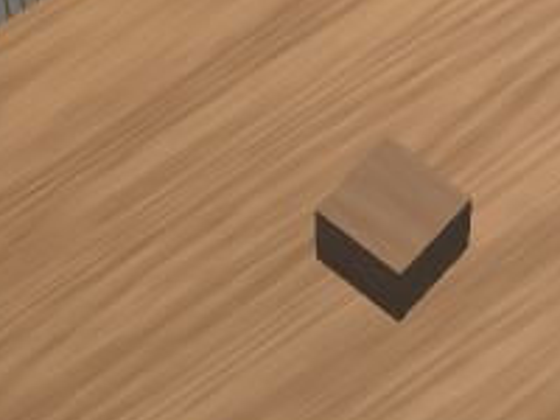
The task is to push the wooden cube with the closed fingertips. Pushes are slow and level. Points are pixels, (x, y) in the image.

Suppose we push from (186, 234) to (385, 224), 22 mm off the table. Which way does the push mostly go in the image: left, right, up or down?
right

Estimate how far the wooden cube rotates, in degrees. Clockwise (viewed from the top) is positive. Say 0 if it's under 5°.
0
